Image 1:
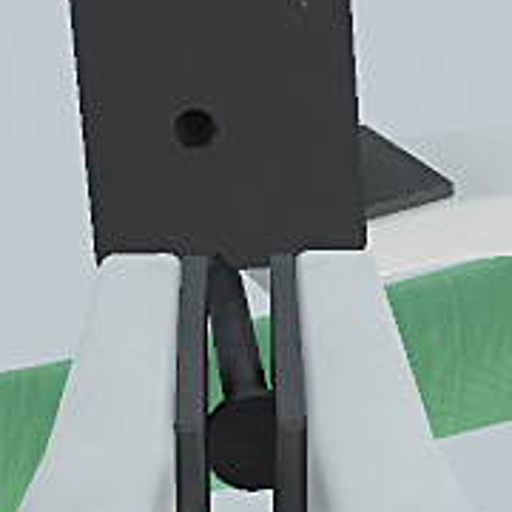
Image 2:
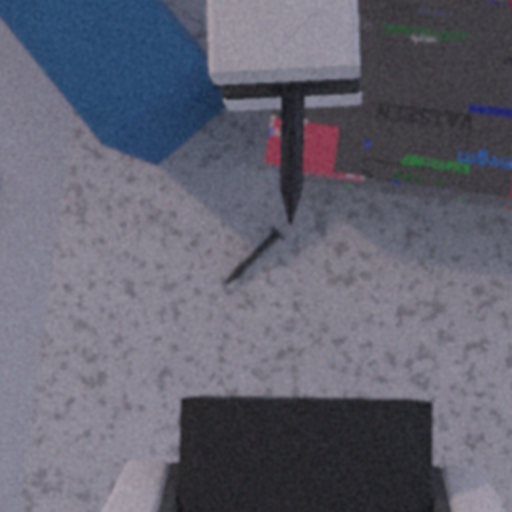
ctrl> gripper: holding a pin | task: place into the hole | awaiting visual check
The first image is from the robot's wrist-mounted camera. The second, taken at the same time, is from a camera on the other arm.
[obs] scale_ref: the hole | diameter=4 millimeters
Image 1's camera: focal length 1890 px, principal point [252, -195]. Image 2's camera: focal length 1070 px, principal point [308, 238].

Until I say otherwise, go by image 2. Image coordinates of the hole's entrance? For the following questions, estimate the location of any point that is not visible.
[301, 397]
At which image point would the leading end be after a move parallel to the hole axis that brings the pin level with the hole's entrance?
[287, 397]
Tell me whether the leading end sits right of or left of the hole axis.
Left
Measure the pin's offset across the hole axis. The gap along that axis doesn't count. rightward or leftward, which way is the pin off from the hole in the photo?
leftward
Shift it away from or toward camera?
Away
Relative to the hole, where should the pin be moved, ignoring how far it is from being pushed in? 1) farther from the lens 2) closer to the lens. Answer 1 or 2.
1
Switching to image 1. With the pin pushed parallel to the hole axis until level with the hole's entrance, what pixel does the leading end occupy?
[218, 146]
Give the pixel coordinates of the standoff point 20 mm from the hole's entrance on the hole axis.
[189, 219]
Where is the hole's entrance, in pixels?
[194, 130]
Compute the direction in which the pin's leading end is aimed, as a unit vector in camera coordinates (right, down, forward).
[-0.11, -0.20, 0.97]
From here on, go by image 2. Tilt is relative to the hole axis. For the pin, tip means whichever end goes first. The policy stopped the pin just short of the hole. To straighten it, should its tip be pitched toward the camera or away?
Its tip should be pitched toward the camera.
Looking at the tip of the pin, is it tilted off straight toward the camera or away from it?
Away
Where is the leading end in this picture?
[290, 224]
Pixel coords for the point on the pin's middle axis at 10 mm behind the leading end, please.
[291, 152]
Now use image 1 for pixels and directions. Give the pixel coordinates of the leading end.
[217, 256]
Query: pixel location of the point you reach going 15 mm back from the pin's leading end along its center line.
[234, 341]
